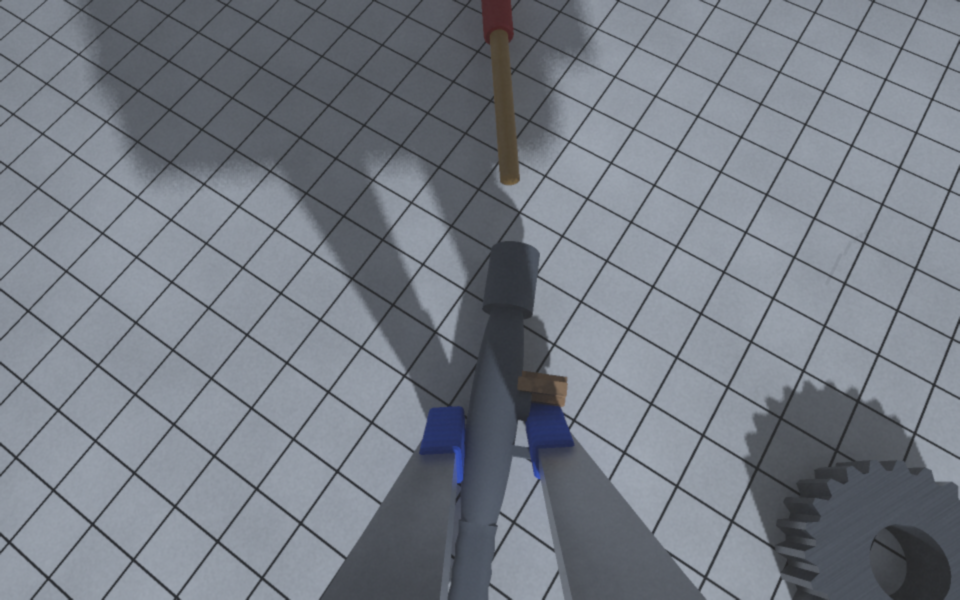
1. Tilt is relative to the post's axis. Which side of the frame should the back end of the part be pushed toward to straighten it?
Right

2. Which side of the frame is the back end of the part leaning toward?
Left

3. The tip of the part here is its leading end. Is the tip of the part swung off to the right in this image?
Yes.
